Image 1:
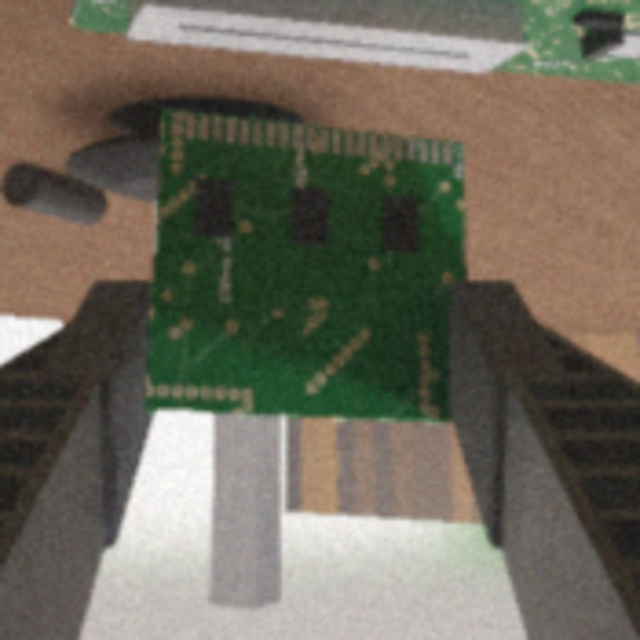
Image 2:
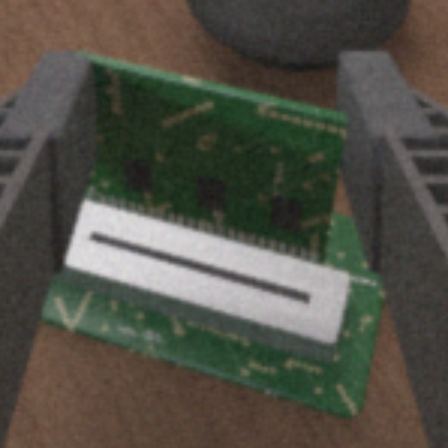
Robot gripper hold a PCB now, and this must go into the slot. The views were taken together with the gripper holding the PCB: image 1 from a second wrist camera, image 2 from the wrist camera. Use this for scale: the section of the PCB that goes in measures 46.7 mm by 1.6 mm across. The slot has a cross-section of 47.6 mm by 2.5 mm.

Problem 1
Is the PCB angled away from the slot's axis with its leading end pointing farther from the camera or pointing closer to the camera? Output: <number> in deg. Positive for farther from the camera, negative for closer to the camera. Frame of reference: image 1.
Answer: 4.6
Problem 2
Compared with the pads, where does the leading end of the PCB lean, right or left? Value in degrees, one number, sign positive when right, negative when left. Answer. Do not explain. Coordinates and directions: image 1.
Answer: 1.1
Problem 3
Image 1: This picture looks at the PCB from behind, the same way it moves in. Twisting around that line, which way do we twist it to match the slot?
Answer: Clockwise.
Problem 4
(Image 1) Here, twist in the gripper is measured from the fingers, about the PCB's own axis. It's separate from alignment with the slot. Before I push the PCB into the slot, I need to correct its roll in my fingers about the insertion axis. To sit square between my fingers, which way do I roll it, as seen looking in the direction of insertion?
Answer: Counterclockwise
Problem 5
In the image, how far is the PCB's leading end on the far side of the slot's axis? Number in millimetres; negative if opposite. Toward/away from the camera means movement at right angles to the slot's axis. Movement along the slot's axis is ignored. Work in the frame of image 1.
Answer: -2.0
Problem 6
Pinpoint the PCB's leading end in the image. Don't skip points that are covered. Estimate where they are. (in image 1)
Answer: [317, 127]
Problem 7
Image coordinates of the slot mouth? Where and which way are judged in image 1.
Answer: [329, 42]
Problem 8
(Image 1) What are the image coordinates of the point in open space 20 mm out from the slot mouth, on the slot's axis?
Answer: [330, 168]
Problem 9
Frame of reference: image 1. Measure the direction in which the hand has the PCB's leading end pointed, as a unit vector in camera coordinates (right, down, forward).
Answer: [0.02, -0.94, 0.33]
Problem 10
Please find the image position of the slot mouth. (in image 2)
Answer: [196, 266]
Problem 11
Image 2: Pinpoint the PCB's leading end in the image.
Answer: [205, 230]
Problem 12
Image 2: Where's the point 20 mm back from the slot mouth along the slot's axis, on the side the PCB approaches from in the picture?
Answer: [195, 202]
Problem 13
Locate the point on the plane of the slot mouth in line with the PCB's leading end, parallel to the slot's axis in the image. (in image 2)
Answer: [205, 274]
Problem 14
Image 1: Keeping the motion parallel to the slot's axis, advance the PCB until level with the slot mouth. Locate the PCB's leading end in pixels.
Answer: [317, 38]
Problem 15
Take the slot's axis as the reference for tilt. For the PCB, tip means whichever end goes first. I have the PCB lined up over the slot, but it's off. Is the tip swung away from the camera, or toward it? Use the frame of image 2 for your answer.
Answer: Away from the camera.
